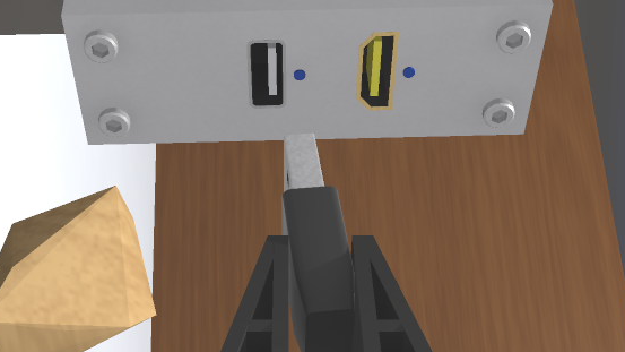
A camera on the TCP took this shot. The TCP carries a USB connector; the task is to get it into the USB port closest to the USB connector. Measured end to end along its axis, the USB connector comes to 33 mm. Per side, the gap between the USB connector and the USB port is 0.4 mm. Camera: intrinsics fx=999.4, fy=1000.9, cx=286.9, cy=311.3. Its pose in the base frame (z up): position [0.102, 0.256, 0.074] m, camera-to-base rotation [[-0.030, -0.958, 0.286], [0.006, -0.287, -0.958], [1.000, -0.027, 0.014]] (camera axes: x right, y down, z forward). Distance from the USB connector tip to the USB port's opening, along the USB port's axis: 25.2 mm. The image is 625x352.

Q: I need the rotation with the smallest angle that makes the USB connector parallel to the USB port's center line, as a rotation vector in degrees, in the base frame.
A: [-2, -4, 0]
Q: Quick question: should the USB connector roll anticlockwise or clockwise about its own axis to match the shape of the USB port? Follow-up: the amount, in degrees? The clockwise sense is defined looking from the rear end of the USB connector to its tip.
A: 0°
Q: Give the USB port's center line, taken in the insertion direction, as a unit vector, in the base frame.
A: [0.92, -0.39, 0.00]
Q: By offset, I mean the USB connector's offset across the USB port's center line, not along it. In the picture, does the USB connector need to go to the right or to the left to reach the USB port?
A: It needs to go to the left.
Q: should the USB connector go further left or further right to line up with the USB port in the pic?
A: further left
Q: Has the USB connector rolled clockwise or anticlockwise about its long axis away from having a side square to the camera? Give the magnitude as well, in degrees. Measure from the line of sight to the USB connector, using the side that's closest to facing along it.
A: 8° clockwise
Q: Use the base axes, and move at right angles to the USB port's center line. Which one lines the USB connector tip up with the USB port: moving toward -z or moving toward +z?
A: -z
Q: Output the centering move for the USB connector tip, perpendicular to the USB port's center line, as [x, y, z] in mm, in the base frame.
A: [-1.0, -2.4, -4.3]
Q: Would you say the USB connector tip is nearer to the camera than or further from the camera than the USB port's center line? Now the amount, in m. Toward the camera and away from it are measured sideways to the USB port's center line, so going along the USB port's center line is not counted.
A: 0.0026 m nearer
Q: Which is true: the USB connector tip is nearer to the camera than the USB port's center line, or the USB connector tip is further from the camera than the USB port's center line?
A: Nearer
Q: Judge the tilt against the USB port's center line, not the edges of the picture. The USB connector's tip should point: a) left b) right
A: b
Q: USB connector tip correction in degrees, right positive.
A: 5
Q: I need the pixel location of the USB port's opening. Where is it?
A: (267, 75)
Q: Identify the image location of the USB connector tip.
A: (298, 164)
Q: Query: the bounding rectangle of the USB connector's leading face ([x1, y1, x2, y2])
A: [283, 131, 314, 194]
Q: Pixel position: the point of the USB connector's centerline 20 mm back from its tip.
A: (315, 262)
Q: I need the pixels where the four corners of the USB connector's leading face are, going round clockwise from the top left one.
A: (283, 134), (314, 131), (312, 191), (283, 194)
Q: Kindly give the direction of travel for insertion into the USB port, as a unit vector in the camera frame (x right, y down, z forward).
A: [-0.03, -0.77, 0.64]
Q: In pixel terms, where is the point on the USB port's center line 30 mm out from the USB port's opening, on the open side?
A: (270, 200)
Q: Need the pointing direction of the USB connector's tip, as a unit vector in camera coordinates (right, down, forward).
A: [-0.11, -0.77, 0.63]
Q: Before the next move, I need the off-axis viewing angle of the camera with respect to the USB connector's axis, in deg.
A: 43
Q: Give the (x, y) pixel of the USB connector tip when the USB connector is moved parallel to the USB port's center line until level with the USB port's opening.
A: (292, 61)
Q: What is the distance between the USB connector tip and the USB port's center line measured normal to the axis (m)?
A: 0.0051
